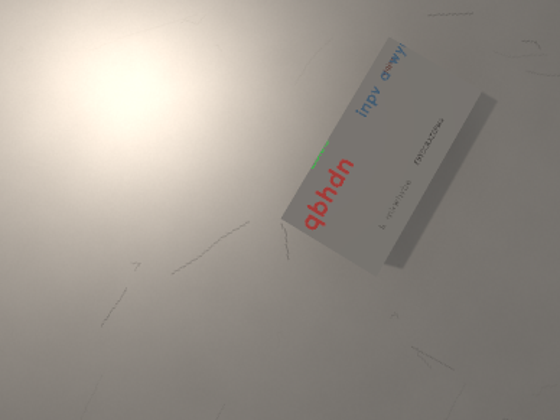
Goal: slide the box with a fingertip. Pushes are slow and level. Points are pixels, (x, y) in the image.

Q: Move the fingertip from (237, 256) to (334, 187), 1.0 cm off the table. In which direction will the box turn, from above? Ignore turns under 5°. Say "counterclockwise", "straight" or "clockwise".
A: straight
